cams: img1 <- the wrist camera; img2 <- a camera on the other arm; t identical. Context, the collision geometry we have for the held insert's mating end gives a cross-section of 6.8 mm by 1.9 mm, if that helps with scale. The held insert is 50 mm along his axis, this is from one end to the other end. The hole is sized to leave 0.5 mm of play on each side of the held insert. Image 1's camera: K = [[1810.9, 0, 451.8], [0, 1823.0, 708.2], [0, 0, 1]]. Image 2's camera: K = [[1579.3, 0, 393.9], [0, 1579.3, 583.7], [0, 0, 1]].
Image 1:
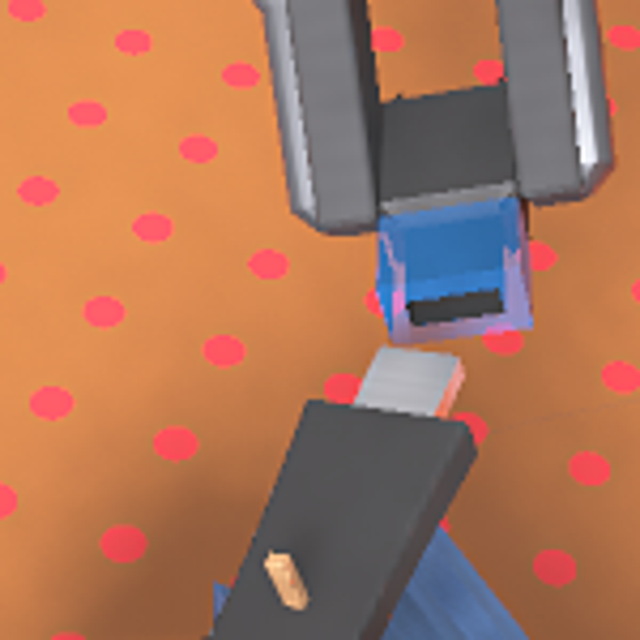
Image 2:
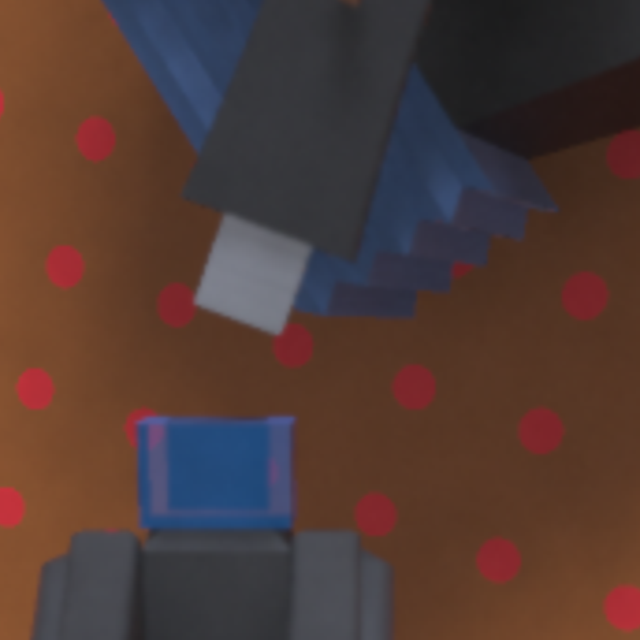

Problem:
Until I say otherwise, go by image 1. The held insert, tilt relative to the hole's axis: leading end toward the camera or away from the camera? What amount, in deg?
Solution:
Toward, 5°

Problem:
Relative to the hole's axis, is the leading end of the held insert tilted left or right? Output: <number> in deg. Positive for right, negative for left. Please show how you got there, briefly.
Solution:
Leading end at [423, 359]
20 mm back along its center line: [327, 565]
If it were straight, that would be at [420, 566]
The difference has a component of 93.8 px left
At about 13.82 px/mm, that's 93.8 / 13.82 = 6.8 mm
Its rear end leans asin(6.8 / 20) = 20° that way, so its leading end points right
Answer: 20

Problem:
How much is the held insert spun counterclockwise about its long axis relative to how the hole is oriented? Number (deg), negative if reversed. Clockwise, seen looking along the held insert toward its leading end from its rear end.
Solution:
1

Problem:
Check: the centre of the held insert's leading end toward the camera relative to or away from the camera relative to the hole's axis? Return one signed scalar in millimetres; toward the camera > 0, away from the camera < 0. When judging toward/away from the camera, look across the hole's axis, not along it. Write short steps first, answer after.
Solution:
Image 1: leading end at [423, 359], hole at [455, 307]
Image 2: leading end at [238, 319], hole at [217, 420]
Let g be the gap along the axis, d the offset away from image 1's camera, and s the offset to the right in image 1
s ≈ -2.5 mm
In image 1 it looks 3.9 mm out along the axis: 0.71 g + 0.71 d + 0.01 s = 3.9
In image 2 it looks 7.5 mm out along the axis: 1.0 g + 0.07 d + 0.02 s = 7.5
Solving: g = 7.7 mm, d = -2.2 mm
Answer: 2.2
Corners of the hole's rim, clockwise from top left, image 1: [404, 302], [499, 288], [505, 313], [412, 327]
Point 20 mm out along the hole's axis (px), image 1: [455, 501]
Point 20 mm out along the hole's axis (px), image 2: [212, 155]
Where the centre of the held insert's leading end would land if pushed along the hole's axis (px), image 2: [239, 423]
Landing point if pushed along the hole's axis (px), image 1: [424, 286]

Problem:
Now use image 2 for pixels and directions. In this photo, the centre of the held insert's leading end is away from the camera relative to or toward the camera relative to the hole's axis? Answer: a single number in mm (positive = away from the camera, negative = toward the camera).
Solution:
-2.9

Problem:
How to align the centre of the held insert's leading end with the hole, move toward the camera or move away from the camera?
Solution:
Away
